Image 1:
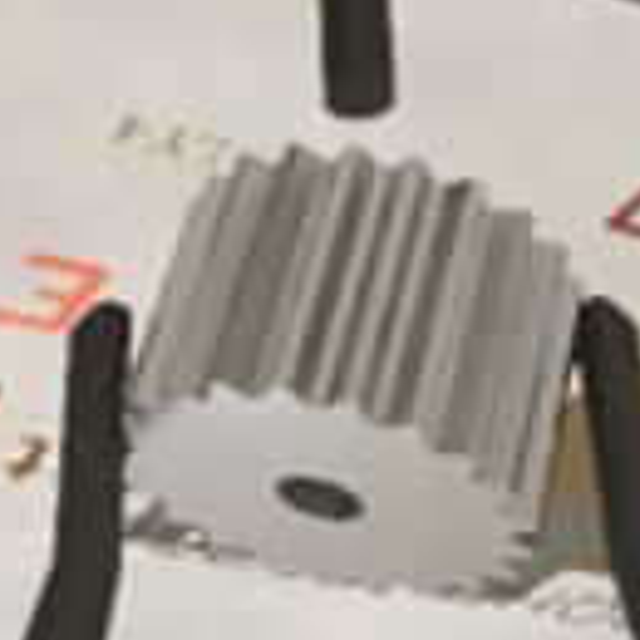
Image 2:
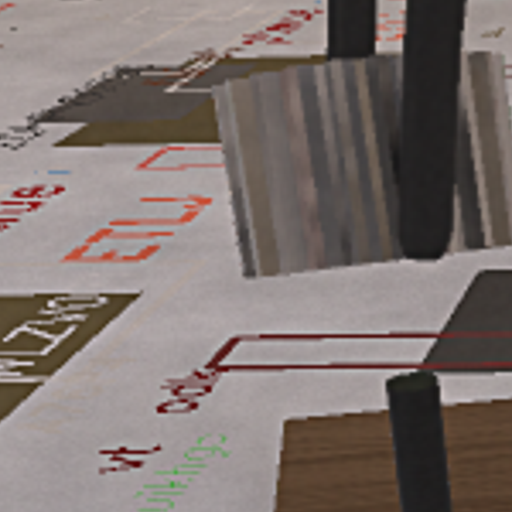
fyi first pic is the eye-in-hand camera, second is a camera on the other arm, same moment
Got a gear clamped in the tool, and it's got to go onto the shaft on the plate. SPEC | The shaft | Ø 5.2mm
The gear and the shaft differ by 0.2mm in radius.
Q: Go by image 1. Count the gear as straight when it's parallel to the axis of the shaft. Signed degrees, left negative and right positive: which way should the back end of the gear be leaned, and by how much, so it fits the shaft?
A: +16.0°
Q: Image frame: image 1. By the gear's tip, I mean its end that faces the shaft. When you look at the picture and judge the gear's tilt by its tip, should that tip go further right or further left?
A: The tip should go further left.
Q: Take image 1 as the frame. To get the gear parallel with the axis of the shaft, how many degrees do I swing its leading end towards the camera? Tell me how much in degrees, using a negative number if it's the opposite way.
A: 2.5
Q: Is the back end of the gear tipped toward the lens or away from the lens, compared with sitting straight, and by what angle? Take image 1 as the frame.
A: Toward the lens, 2.5°
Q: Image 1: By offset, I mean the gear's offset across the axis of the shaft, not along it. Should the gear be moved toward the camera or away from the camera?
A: toward the camera
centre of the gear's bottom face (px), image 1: (383, 266)
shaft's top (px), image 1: (359, 99)
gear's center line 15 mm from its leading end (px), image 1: (327, 468)
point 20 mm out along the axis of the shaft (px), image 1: (372, 359)
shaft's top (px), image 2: (412, 381)
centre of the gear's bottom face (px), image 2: (386, 261)
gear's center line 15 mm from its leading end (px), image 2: (362, 96)
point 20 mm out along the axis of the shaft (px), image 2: (389, 177)
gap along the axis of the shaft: 12.5 mm
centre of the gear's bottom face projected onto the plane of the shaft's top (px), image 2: (401, 387)
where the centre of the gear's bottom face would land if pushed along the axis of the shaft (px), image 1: (375, 110)
